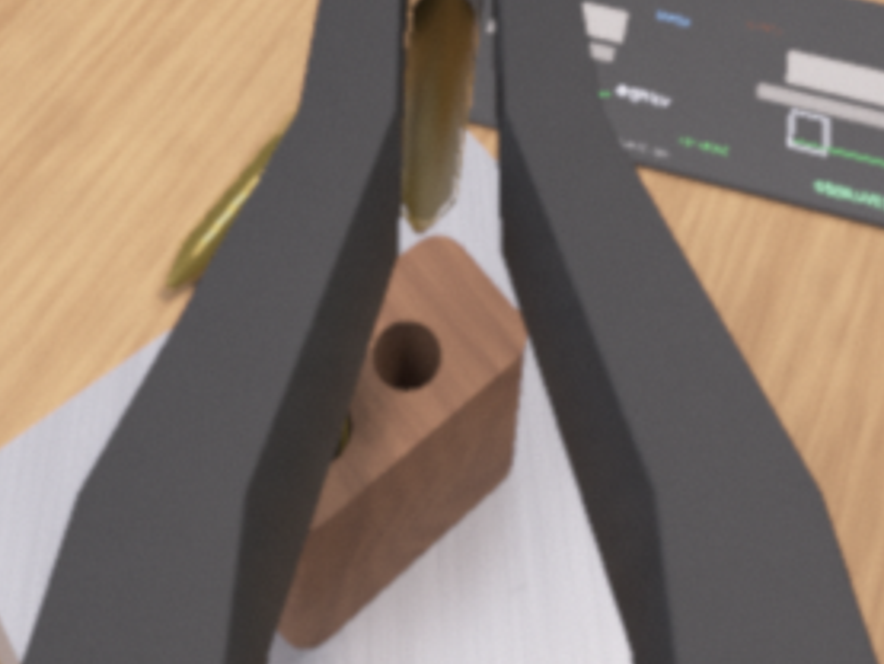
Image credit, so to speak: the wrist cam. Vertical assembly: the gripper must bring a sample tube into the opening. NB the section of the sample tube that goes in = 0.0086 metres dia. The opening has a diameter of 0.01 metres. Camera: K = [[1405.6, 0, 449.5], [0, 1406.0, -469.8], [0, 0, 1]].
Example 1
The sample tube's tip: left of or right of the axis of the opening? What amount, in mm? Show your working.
Lower end at (419, 227), opening at (406, 355)
Gap along the axis ≈ 36.8 mm
Pushed straight in, it lands at (414, 384)
Its miss has a component of 8.8 px right
Scale that way ≈ 7.11 px/mm
Offset = 8.8 / 7.11 = 1.2 mm
Final answer: 1.2 mm right
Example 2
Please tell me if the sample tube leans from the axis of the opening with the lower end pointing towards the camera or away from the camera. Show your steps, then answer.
If it were straight, the sample tube would be seen about 32° from end-on
It's seen about 34° from end-on
Its top leans 34 - 32 = 2° away from the camera, so its lower end points towards the camera
Final answer: towards
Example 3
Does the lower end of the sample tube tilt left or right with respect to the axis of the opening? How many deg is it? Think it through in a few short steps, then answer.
Lower end at (419, 227)
30 mm back along its center line: (437, 64)
If it were straight, that would be at (424, 71)
The difference has a component of 13.2 px right
At about 8.69 px/mm, that's 13.2 / 8.69 = 1.5 mm
Its top leans asin(1.5 / 30) = 3° that way, so its lower end points left
Final answer: 3° left
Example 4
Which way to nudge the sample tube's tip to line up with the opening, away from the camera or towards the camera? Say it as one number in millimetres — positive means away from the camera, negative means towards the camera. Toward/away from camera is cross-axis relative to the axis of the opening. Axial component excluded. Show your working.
Lower end at (419, 227), opening at (406, 355)
Gap along the axis ≈ 36.8 mm
Pushed straight in, it lands at (414, 384)
Its miss has a component of 28.6 px towards the camera
Scale that way ≈ 7.33 px/mm
Offset = 28.6 / 7.33 = 3.9 mm
Final answer: 3.9
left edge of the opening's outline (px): (371, 354)
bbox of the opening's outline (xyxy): [371, 320, 441, 391]
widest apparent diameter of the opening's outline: 72 px
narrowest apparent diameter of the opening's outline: 70 px
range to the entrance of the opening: 23.1 cm
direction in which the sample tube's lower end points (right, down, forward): [-0.08, 0.87, 0.49]
